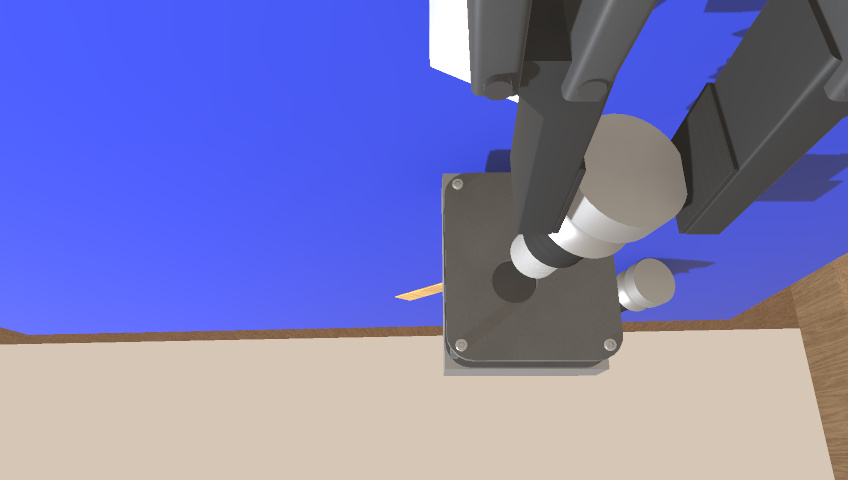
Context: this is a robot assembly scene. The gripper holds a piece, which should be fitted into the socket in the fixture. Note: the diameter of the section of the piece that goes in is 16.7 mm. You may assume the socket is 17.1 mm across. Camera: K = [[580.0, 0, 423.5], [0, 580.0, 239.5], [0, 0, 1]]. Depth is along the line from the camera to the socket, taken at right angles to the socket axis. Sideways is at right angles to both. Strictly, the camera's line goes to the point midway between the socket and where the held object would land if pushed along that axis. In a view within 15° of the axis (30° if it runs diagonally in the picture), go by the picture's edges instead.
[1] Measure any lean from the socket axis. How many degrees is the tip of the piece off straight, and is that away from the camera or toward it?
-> 6°, toward the camera
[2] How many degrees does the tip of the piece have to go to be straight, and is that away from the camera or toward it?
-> 6°, away from the camera
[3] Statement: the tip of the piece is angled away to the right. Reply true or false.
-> false
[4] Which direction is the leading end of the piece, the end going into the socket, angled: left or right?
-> left
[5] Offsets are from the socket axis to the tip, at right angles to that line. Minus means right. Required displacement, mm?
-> 1.9 mm
